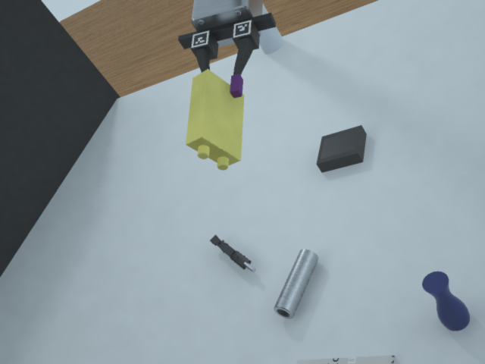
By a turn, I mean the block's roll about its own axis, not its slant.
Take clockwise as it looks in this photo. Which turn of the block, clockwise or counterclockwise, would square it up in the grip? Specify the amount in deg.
Clockwise, 20 degrees
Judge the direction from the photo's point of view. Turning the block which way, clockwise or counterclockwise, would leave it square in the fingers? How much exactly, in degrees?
Clockwise, 20 degrees
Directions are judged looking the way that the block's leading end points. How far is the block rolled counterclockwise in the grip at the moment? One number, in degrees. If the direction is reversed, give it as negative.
-20
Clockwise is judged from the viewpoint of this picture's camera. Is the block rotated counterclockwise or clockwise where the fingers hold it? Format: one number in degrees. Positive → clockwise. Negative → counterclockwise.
-20
